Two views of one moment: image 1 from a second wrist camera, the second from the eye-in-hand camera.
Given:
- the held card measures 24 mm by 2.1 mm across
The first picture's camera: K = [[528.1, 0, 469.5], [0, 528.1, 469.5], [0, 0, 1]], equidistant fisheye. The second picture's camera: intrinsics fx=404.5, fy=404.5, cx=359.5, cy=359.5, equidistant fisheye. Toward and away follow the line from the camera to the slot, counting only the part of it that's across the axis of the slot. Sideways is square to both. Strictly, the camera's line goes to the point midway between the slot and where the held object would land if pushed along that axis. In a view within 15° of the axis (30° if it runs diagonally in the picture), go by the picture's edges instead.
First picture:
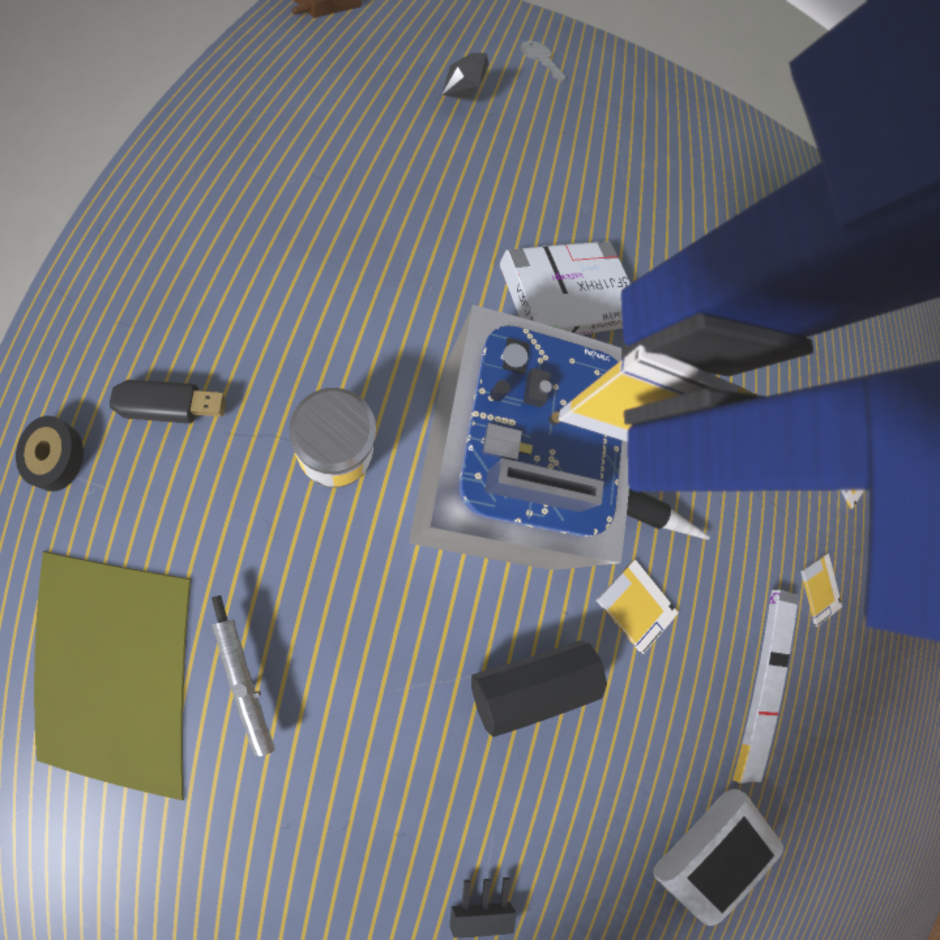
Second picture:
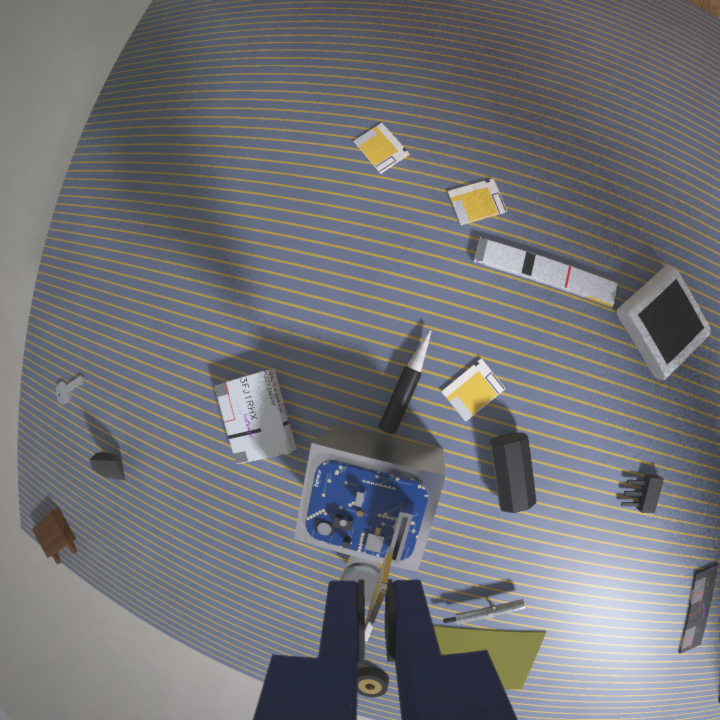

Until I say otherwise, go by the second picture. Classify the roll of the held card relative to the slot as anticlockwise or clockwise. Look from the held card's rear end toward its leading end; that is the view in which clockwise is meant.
clockwise
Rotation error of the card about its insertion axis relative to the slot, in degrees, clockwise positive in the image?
+3
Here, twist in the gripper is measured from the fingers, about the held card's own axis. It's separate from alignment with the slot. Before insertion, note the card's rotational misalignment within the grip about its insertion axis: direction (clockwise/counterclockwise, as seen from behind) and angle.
Clockwise, 14°
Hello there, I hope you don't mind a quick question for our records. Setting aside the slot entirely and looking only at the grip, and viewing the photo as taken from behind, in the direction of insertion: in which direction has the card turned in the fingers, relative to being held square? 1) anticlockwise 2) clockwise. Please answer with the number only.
2
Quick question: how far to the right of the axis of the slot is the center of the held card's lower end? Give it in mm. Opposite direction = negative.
-4
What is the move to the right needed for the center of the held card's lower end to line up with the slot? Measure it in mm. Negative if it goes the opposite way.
4
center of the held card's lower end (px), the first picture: (613, 432)
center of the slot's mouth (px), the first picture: (553, 481)
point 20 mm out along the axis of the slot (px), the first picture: (586, 464)
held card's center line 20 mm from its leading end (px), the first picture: (666, 402)
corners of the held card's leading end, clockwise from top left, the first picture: (559, 410), (664, 444), (662, 453), (558, 420)
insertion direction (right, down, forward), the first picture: [-0.22, 0.21, 0.95]
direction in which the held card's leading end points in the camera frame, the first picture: [-0.21, 0.19, 0.96]
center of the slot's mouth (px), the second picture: (399, 539)
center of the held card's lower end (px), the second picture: (383, 570)
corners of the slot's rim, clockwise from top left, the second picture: (402, 516), (408, 517), (395, 560), (390, 559)
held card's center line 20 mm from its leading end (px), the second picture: (377, 598)
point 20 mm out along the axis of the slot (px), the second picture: (395, 559)
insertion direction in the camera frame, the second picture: [0.18, -0.03, 0.98]
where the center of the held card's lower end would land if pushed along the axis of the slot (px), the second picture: (391, 536)
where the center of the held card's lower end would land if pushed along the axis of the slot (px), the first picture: (555, 467)
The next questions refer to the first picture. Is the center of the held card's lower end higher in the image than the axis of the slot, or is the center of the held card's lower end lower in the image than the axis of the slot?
higher
